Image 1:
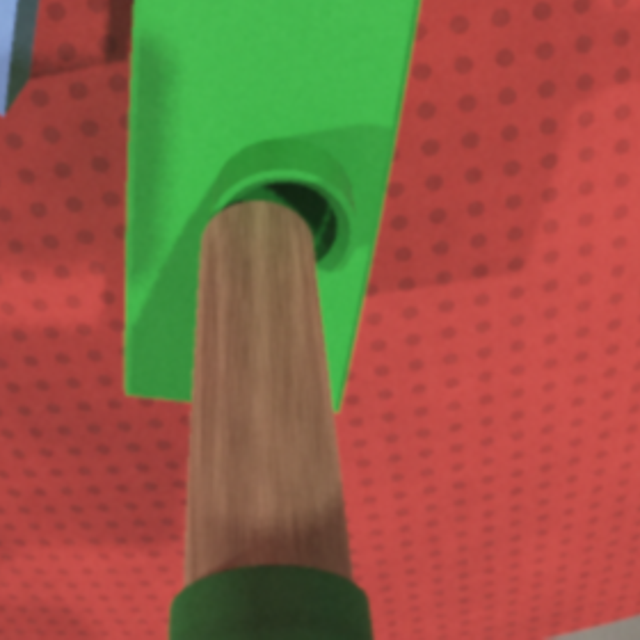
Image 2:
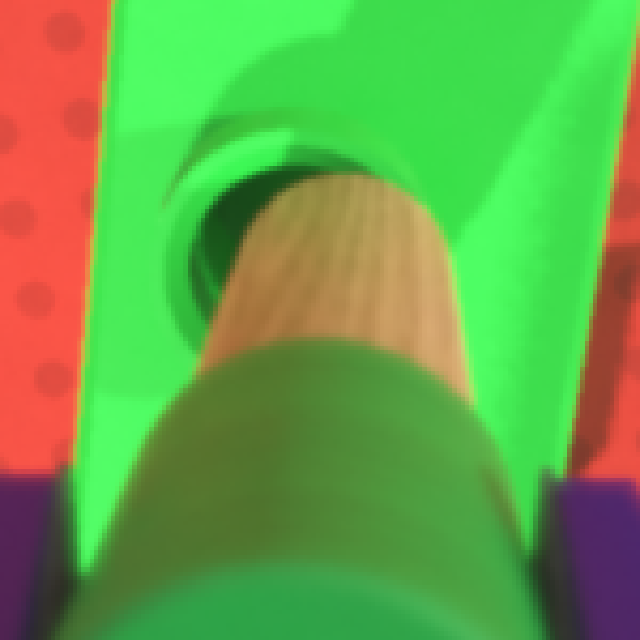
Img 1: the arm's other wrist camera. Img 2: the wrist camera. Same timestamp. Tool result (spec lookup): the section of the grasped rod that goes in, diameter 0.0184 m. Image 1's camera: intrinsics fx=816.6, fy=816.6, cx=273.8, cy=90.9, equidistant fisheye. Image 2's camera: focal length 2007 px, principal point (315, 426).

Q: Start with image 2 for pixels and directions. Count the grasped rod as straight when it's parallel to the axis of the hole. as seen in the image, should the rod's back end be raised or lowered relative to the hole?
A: it should be lowered.
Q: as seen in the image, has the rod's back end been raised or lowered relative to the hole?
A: it's been raised.
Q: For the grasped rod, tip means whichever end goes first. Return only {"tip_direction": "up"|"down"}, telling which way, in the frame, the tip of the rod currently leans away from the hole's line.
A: {"tip_direction": "down"}
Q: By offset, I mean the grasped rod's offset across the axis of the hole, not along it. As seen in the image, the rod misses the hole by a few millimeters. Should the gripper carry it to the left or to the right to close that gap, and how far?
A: To the left, 4.3 mm
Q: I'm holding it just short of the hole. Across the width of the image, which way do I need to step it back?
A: To the left.
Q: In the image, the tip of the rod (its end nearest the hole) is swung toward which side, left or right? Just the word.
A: right
